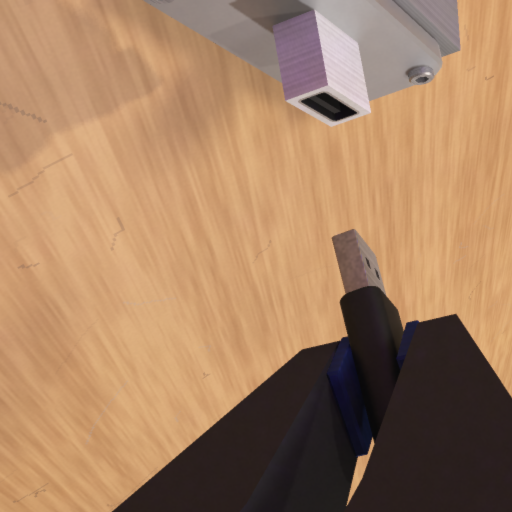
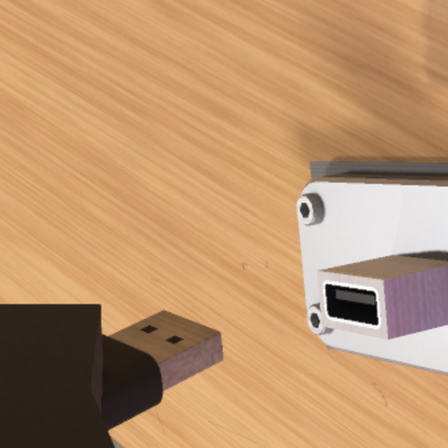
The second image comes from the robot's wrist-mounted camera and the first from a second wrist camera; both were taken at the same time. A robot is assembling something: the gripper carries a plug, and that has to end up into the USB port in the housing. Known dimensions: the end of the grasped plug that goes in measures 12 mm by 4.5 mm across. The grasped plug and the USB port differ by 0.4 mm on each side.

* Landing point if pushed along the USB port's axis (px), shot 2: (347, 299)
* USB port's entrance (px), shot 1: (329, 107)

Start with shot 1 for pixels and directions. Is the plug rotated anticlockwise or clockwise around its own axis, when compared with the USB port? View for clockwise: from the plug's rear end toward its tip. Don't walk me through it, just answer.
Clockwise

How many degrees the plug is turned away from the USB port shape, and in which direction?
12° clockwise
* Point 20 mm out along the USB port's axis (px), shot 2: (238, 329)
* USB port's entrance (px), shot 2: (351, 304)
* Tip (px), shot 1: (353, 245)
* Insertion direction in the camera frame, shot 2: [0.86, -0.18, 0.49]
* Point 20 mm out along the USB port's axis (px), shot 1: (348, 208)
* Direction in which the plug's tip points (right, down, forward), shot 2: [0.73, -0.34, 0.59]

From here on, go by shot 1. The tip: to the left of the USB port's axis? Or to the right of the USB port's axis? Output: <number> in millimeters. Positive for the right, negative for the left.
-0.2

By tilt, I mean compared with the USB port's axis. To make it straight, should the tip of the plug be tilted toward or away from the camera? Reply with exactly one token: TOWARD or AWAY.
TOWARD

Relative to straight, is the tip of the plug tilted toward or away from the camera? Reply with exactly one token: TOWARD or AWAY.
AWAY
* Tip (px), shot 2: (193, 334)
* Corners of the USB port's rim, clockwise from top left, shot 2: (324, 283), (376, 291), (379, 326), (327, 316)

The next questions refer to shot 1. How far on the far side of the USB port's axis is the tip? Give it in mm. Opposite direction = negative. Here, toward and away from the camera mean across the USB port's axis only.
1.1

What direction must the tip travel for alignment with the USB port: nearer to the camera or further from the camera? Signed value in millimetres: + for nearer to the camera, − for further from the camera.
1.1
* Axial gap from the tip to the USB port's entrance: 26.7 mm
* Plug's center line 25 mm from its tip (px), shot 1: (386, 370)
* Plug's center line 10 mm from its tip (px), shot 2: (139, 361)

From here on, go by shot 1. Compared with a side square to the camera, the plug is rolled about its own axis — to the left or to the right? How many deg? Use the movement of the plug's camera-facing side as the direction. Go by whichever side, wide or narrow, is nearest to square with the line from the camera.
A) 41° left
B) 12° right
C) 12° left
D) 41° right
C

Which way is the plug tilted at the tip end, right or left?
Left

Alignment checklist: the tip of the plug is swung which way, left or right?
left
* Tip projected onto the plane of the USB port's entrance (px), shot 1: (329, 109)
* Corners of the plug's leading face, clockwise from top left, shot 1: (330, 236), (354, 227), (375, 254), (353, 262)

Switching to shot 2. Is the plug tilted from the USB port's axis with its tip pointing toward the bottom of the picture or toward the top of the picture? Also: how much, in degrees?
Up, 11°

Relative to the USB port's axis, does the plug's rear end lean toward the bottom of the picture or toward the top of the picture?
Down
